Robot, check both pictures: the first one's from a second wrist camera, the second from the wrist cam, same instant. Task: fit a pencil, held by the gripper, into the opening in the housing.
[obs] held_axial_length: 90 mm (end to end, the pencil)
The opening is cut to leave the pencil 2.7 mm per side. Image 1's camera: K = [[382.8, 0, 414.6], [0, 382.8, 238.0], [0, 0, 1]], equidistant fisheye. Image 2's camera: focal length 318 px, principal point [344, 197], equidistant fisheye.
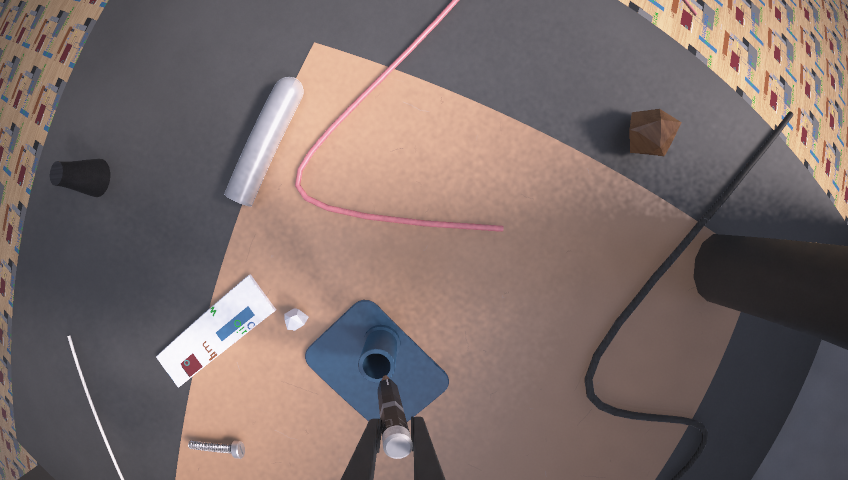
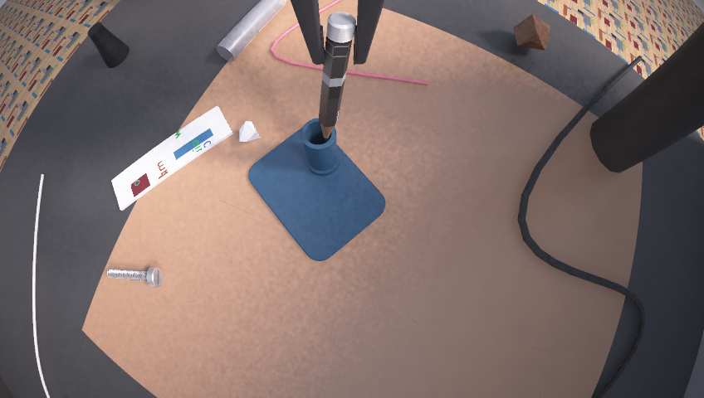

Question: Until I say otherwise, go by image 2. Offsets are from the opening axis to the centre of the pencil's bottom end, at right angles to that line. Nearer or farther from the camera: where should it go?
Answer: farther
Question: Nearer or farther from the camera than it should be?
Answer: nearer
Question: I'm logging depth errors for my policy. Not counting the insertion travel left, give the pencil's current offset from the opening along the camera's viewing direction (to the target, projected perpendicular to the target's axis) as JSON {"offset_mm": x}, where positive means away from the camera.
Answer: {"offset_mm": -6}
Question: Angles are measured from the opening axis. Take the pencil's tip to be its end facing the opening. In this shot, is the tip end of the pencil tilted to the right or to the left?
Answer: It's tilted to the left.
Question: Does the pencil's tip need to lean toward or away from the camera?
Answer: It needs to lean away from the camera.
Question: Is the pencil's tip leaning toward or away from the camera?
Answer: It's leaning toward the camera.
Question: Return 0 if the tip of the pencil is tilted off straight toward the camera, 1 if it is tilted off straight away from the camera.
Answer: 0
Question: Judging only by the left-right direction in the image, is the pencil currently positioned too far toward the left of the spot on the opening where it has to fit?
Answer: No
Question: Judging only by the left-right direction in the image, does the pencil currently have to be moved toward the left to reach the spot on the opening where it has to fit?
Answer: Yes
